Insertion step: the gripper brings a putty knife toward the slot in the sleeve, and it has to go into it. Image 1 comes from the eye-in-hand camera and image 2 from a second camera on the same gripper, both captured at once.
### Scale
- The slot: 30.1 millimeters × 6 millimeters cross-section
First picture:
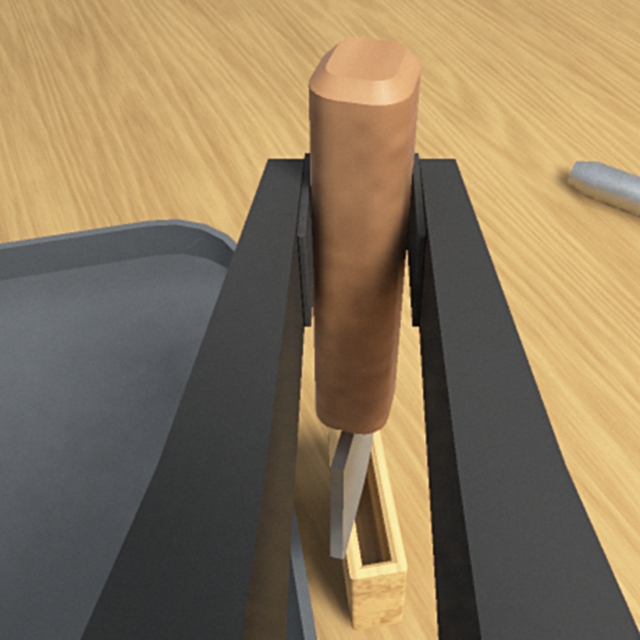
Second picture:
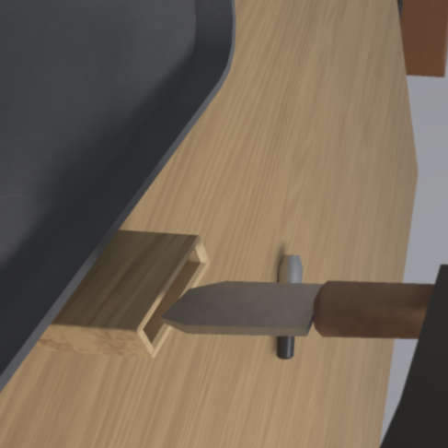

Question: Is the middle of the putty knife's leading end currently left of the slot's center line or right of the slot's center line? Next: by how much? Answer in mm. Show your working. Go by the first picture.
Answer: Tip at [352, 516], slot at [364, 490]
Gap along the axis ≈ 3.9 mm
Pushed straight in, it lands at [352, 525]
Its miss has a component of 12.1 px left
Scale that way ≈ 4.81 px/mm
Offset = 12.1 / 4.81 = 2.5 mm
=> Left, 2.5 mm

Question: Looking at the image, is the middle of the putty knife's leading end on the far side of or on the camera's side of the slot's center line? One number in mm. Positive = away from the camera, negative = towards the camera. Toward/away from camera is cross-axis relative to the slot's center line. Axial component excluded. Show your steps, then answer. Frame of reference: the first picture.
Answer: The first picture: tip at [352, 516], slot at [364, 490]
The second picture: tip at [175, 304], slot at [177, 292]
Let g be the gap along the axis, d the offset away from the first picture's camera, and s the offset to the right in the first picture
s ≈ -2.5 mm
In the first picture it looks -5.0 mm out along the axis: 0.44 g + 0.9 d + 0.01 s = -5.0
In the second picture it looks -0.1 mm out along the axis: 0.88 g + 0.37 d + 0.31 s = -0.1
Solving: g = 3.9 mm, d = -7.4 mm
=> -7.4

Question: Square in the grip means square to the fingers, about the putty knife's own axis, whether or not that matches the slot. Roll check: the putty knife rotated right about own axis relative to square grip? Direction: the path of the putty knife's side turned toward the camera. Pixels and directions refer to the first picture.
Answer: No

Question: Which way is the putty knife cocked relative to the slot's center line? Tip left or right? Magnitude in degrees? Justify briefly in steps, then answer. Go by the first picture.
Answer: Tip at [352, 516]
50 mm back along its center line: [357, 346]
If it were straight, that would be at [349, 371]
The difference has a component of 9.0 px right
At about 6.36 px/mm, that's 9.0 / 6.36 = 1.4 mm
Its rear end leans asin(1.4 / 50) = 2° that way, so its tip points left
=> Left, 2°

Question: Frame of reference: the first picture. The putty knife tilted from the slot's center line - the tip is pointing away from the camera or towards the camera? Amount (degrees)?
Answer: Towards, 6°

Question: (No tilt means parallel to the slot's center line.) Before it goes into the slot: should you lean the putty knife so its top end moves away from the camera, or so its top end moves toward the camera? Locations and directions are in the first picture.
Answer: toward

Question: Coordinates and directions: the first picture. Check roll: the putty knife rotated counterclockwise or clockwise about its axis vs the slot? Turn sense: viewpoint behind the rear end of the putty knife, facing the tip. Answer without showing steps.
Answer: Clockwise

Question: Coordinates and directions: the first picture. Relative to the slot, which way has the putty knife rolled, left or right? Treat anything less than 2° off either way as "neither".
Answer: Left

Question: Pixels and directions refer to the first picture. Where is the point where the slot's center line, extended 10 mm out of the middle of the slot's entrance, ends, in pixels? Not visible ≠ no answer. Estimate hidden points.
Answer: [364, 466]

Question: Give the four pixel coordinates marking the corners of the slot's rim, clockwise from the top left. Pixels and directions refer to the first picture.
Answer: [340, 429], [366, 425], [392, 559], [361, 564]

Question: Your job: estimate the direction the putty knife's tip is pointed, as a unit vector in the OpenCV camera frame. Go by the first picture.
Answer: [-0.02, 0.78, 0.62]

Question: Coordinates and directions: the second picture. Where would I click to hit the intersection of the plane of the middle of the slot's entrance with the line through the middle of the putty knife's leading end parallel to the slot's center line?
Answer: [160, 303]

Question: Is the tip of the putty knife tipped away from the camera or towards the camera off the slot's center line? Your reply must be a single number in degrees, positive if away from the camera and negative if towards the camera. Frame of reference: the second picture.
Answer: -5

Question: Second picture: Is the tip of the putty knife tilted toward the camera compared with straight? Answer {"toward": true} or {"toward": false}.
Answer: {"toward": true}
